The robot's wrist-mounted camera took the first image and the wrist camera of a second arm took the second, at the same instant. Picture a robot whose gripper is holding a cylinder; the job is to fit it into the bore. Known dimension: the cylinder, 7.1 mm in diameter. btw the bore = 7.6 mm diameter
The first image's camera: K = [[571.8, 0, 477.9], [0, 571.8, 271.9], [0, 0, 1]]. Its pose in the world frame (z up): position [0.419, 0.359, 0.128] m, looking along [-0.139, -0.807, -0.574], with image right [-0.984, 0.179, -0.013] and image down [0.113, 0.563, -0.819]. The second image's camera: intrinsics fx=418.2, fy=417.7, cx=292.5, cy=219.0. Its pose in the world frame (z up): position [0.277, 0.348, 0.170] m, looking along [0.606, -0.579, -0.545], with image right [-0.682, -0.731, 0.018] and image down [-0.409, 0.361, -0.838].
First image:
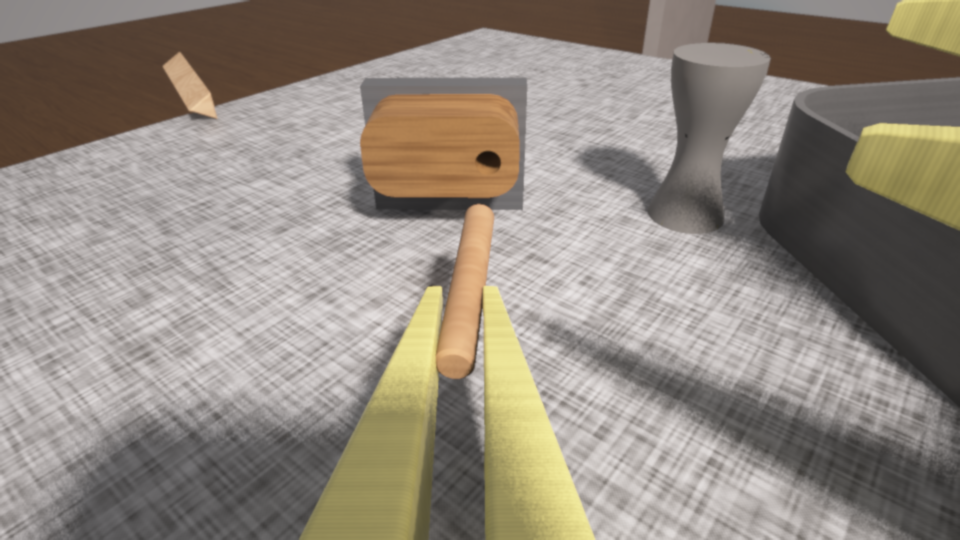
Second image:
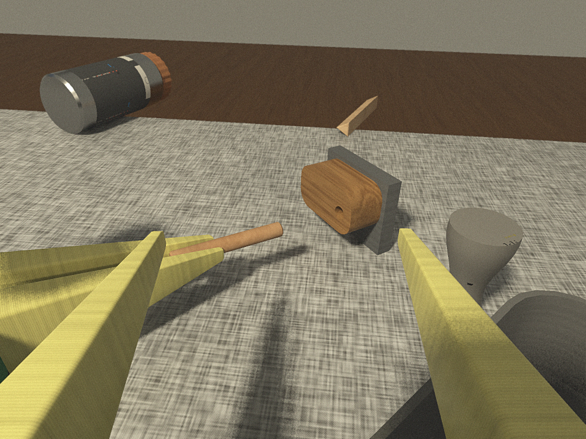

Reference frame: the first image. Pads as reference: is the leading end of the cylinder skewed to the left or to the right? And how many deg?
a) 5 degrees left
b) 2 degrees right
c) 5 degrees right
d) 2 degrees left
c
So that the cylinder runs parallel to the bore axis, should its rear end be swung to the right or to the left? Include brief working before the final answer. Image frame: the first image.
Leading end at [479, 216]
50 mm back along its center line: [455, 361]
If it were straight, that would be at [470, 360]
The difference has a component of 15.7 px to the left
At about 5.84 px/mm, that's 15.7 / 5.84 = 2.7 mm
Its rear end leans asin(2.7 / 50) = 3° that way, so its leading end points to the right
Final answer: right
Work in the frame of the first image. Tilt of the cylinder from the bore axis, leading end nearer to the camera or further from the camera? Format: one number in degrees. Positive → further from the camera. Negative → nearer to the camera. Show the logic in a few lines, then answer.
If it were straight, the cylinder would be seen about 29° from end-on
It's seen about 30° from end-on
Its rear end leans 30 - 29 = 1° further from the camera, so its leading end points nearer to the camera
Final answer: -1
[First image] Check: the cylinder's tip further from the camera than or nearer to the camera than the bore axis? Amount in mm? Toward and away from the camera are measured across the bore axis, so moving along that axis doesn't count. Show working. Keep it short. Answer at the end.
The first image: leading end at [479, 216], bore at [488, 162]
The second image: leading end at [280, 228], bore at [339, 213]
Let g be the gap along the axis, d the offset away from the first image's camera, and s the offset to the right in the first image
s ≈ -1.4 mm
In the first image it looks 12.8 mm out along the axis: 0.41 g + 0.91 d + 0.01 s = 12.8
In the second image it looks 28.3 mm out along the axis: 0.85 g + 0.36 d - 0.4 s = 28.3
Solving: g = 33.0 mm, d = -0.8 mm
Final answer: nearer, 0.8 mm
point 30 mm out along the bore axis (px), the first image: [485, 213]
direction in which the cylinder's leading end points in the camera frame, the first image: [0.09, -0.58, 0.81]
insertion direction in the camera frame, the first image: [0.03, -0.57, 0.82]
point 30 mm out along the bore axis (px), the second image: [287, 230]
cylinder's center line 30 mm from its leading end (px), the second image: [219, 246]
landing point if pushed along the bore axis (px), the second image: [338, 210]
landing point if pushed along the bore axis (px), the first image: [483, 159]
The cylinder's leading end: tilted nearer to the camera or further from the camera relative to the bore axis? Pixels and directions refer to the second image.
nearer
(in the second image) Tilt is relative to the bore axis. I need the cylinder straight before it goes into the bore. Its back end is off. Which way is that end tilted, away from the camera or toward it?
Away from the camera.
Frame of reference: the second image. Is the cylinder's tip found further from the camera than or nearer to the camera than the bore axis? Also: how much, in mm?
further, 0.4 mm
